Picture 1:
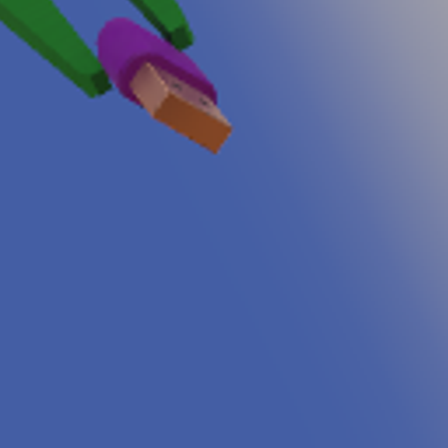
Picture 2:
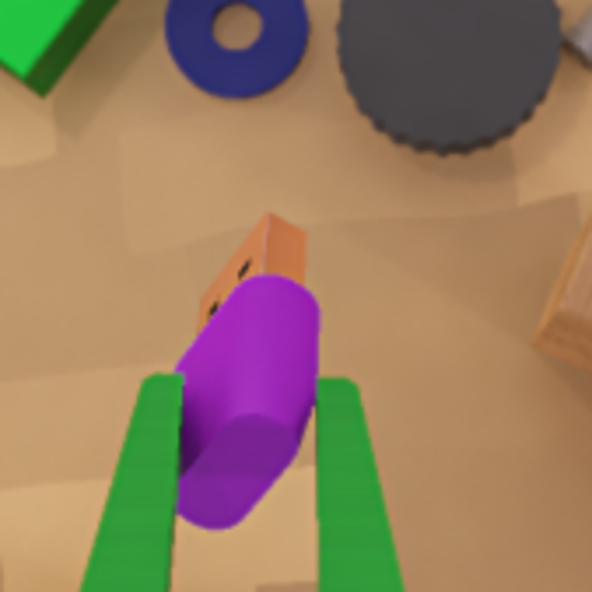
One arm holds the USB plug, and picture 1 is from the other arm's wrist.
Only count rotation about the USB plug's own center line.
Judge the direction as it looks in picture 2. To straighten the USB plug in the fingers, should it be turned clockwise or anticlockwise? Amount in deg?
anticlockwise, 31.0 degrees
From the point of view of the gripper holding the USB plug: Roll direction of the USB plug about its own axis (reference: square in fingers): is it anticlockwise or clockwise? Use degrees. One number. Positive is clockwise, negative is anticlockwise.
31.0
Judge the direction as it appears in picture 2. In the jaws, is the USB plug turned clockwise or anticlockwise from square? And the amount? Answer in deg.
clockwise, 31.0 degrees
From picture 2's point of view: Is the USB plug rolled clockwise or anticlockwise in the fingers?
clockwise
